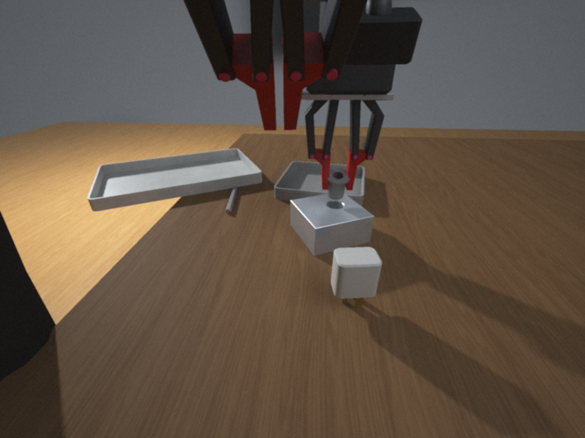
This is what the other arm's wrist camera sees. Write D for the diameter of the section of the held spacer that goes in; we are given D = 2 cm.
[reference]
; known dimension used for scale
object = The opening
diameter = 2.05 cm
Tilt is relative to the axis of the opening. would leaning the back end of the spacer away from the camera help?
yes
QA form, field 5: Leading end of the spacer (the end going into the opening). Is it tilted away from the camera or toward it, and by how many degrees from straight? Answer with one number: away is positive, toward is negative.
19°
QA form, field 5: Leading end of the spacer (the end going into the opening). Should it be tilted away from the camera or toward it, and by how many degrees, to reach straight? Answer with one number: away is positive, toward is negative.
-19°
